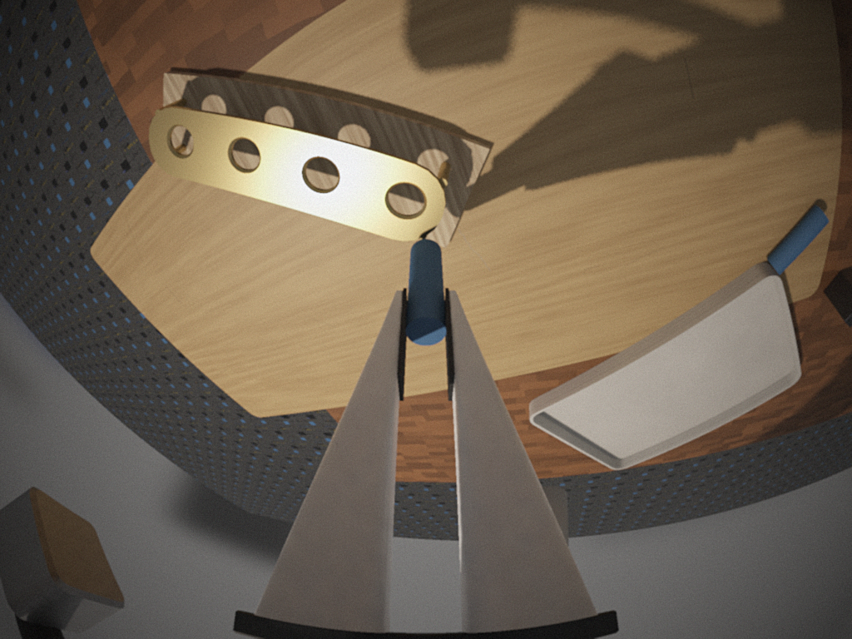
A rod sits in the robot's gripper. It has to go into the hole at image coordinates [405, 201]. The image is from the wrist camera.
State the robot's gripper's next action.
Tilt the rod's back end 6.9° left and 3.1° farther from the camera, pivoting on its tip. Shift the rod 15.4 mm left and 19.6 mm closer to the camera. Then slide it straight in.
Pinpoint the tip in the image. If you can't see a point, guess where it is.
(426, 252)
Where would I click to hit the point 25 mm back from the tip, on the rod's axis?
(426, 286)
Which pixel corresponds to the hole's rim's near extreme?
(410, 185)
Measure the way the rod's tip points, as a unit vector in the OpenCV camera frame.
[0.00, -0.68, 0.73]
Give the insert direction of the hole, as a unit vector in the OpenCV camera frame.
[0.13, -0.69, 0.71]
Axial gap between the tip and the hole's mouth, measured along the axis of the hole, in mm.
4.9 mm
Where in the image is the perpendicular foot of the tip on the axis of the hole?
(403, 206)
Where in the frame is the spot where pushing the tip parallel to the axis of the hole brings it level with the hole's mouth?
(427, 246)
